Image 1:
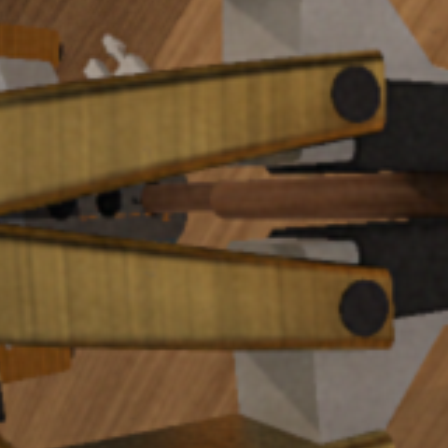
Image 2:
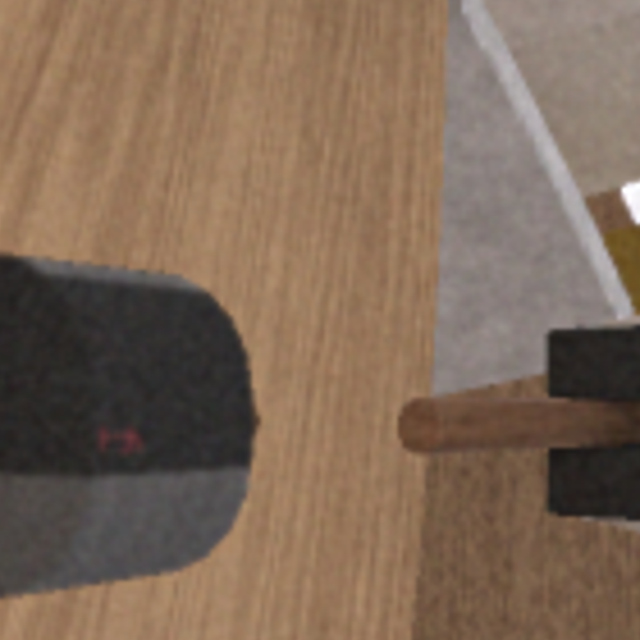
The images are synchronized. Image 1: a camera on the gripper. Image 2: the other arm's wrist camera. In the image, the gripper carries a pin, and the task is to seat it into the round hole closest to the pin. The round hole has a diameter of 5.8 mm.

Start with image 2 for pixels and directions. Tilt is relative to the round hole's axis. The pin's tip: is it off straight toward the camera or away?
Away, by 7.8°.
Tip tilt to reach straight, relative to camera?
7.8° toward the camera.
